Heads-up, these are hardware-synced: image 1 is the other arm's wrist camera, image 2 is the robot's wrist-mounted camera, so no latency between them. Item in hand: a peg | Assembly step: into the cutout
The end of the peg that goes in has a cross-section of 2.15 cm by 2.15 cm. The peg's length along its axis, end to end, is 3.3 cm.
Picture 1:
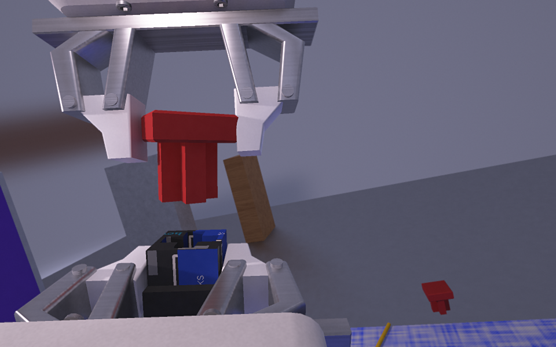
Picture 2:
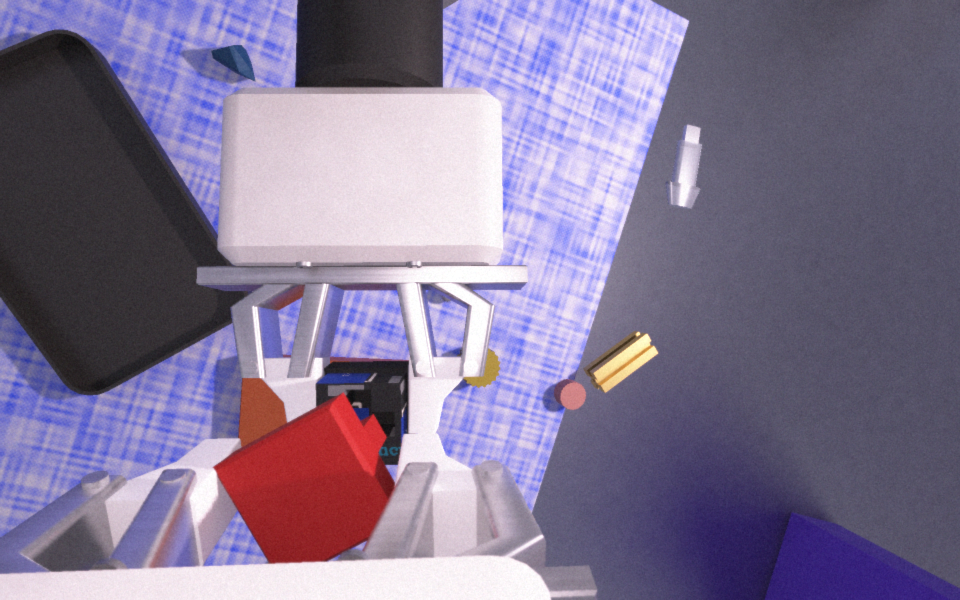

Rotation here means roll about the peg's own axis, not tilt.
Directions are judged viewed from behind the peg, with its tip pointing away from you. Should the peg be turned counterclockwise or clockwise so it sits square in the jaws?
clockwise

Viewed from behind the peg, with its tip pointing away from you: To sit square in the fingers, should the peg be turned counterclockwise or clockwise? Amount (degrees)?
clockwise, 28.2 degrees

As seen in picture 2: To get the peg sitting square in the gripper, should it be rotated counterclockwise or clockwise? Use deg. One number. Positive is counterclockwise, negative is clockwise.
-28.2
